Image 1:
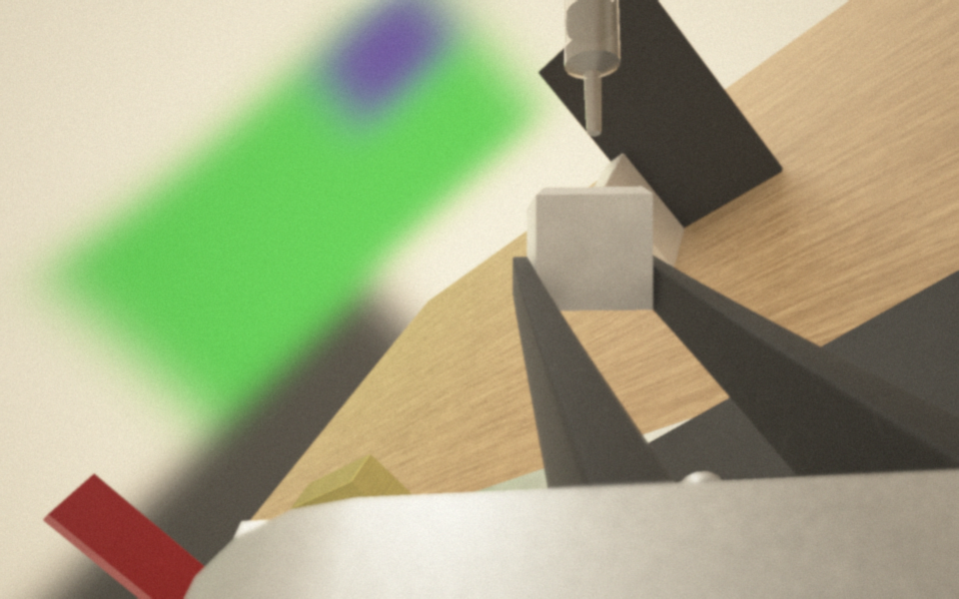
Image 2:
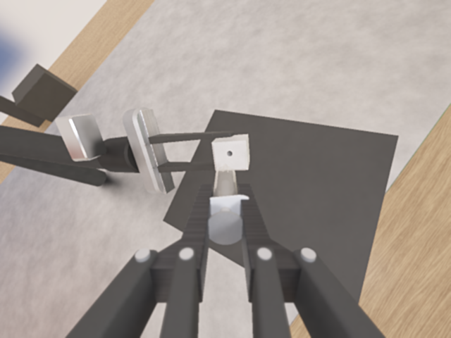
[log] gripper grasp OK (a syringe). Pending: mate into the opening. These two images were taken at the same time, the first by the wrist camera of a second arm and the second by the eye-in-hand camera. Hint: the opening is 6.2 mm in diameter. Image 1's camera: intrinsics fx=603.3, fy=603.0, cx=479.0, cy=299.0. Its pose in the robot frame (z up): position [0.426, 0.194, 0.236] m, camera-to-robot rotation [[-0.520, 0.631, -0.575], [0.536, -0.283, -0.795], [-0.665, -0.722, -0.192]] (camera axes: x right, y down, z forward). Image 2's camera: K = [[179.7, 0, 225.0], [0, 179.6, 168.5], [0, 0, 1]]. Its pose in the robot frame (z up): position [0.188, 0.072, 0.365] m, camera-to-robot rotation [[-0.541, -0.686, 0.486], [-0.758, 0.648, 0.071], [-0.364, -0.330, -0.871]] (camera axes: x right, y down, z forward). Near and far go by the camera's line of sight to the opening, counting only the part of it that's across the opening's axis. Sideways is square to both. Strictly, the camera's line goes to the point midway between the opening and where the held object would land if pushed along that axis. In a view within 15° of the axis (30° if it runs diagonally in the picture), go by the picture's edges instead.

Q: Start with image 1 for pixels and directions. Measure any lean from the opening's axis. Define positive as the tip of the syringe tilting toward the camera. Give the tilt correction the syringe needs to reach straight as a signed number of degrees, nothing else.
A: -10.1
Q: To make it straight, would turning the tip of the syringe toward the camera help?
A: No
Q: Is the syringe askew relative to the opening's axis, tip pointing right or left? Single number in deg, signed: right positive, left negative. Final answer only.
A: 1.0
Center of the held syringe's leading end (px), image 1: (593, 133)
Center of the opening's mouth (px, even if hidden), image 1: (570, 194)
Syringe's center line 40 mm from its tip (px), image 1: (590, 9)
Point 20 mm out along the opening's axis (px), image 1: (570, 128)
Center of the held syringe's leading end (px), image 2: (225, 165)
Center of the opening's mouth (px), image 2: (229, 153)
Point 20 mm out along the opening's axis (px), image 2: (226, 159)
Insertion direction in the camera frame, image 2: [0.18, -0.37, 0.91]
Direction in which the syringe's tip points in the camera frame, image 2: [0.00, -0.37, 0.93]
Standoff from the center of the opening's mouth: 17.8 mm
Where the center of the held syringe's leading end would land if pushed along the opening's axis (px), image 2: (228, 159)
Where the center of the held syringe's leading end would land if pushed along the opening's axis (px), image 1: (593, 193)
